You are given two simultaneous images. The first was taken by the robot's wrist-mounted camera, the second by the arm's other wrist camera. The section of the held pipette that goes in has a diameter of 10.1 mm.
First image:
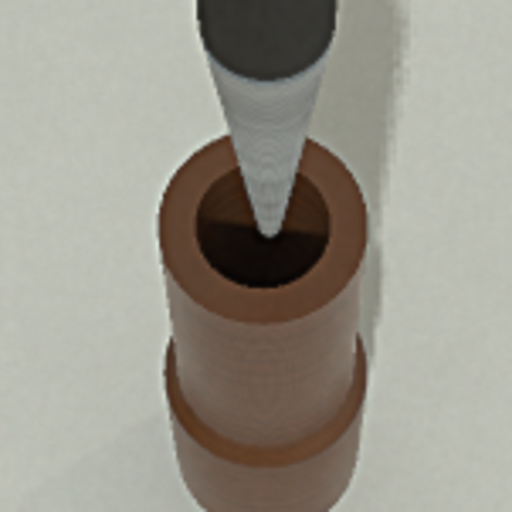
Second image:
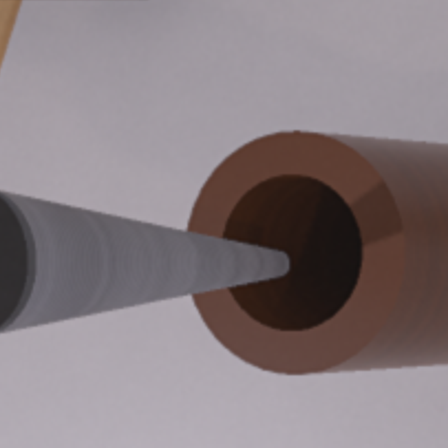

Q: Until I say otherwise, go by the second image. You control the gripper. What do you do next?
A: It's lined up and straight, so slide it straight in.
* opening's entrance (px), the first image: [262, 225]
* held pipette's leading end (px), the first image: [269, 225]
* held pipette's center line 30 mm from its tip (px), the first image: [267, 72]
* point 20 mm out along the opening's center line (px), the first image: [260, 130]
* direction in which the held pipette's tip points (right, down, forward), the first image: [0.01, 0.26, 0.96]
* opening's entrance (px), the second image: [289, 252]
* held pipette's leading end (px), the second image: [278, 263]
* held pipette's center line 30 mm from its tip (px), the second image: [45, 262]
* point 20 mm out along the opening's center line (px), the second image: [143, 251]
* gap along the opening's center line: 1.5 mm
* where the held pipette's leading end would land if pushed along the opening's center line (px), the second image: [288, 263]
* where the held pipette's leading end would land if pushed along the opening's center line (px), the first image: [269, 231]
